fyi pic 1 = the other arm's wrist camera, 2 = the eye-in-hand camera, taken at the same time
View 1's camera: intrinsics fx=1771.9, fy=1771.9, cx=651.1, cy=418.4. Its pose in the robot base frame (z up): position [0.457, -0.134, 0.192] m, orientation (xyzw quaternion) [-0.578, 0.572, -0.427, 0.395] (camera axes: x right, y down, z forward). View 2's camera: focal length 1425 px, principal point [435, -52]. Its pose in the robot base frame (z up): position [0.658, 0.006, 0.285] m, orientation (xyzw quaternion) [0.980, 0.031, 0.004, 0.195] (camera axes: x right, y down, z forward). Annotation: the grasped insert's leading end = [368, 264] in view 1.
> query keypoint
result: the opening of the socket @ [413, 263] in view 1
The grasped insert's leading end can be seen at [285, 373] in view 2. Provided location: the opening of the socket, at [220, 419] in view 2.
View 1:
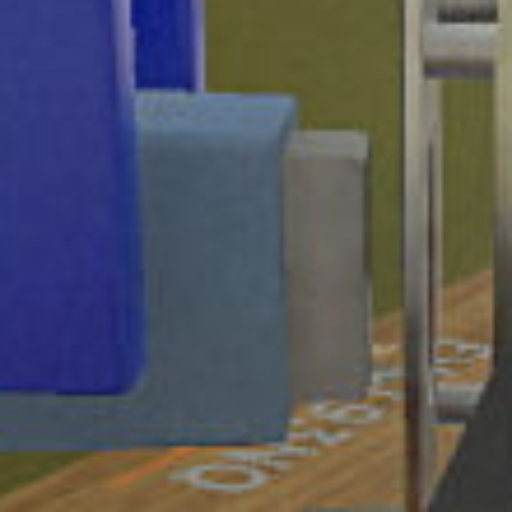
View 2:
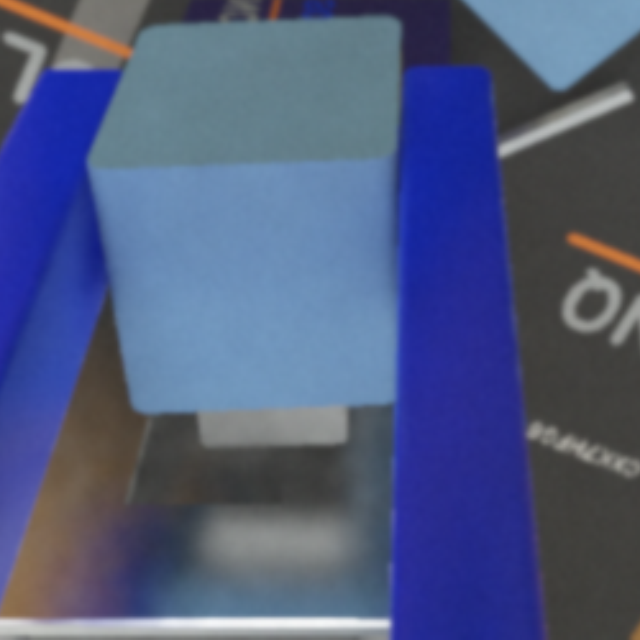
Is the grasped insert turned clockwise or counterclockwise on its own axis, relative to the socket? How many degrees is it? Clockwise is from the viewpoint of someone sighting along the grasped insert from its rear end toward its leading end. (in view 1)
1° counterclockwise
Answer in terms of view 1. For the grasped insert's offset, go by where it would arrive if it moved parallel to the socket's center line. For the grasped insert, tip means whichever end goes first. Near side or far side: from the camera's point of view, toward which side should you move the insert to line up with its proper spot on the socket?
Near side
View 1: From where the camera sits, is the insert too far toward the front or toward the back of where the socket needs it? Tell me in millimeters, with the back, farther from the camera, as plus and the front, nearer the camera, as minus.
+8.2 mm
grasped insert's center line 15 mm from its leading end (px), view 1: [228, 263]
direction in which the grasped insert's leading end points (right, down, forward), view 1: [0.99, 0.00, 0.13]
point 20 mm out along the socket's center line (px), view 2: [210, 282]
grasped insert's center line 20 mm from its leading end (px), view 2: [271, 234]
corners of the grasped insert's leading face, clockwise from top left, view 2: [233, 312], [353, 307], [344, 443], [207, 448]
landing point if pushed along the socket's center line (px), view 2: [287, 407]
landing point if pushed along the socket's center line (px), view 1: [416, 265]
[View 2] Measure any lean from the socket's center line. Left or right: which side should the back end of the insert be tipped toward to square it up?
Right
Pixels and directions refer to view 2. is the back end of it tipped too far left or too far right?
left
